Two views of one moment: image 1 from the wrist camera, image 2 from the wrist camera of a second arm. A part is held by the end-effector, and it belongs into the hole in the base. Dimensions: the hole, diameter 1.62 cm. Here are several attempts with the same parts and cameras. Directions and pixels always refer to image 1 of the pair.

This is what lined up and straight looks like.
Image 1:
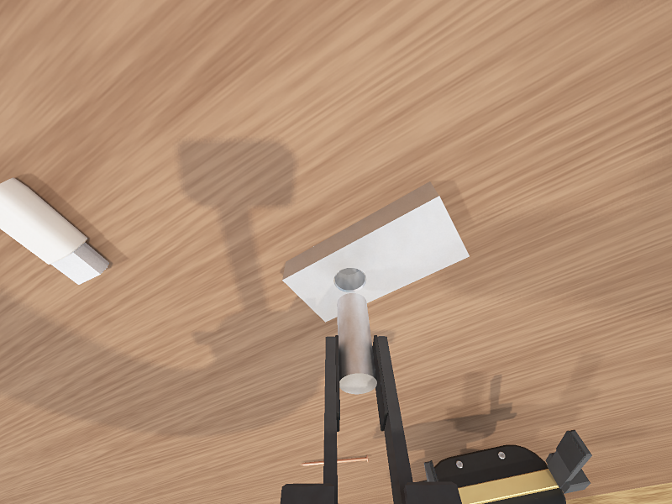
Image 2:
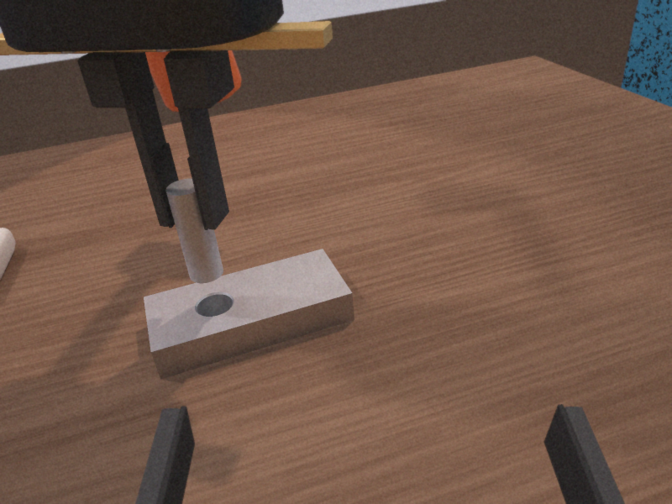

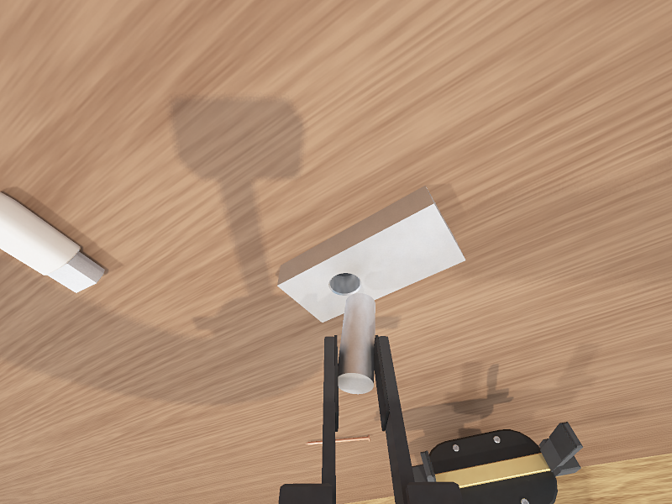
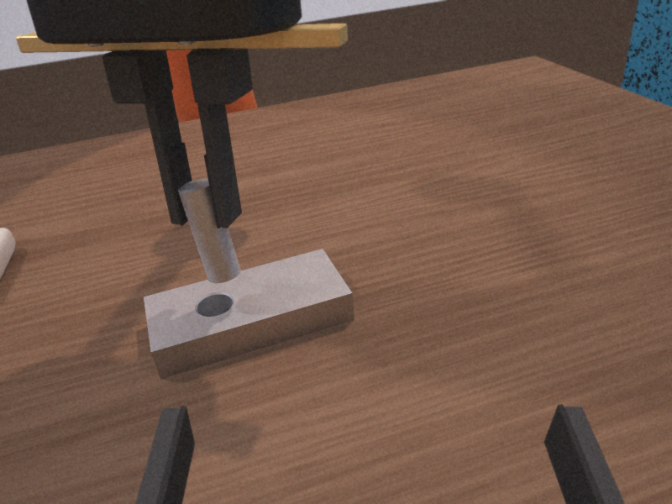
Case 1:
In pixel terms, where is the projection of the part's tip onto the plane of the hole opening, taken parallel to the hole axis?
(358, 281)
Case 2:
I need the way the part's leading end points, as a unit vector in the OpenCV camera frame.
[0.12, -0.59, 0.80]

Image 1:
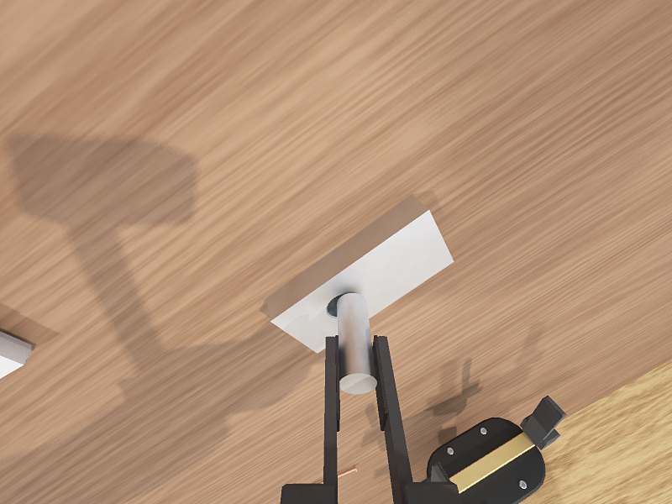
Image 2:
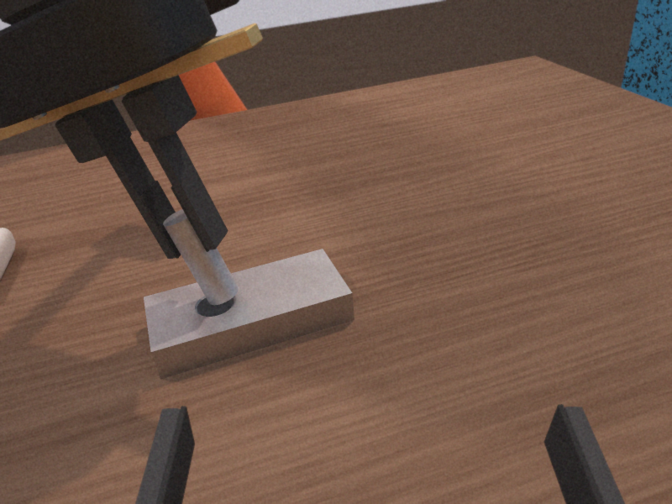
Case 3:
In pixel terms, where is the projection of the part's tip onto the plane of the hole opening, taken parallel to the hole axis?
(350, 299)
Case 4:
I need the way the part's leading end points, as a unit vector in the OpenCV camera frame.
[-0.01, -0.60, 0.80]
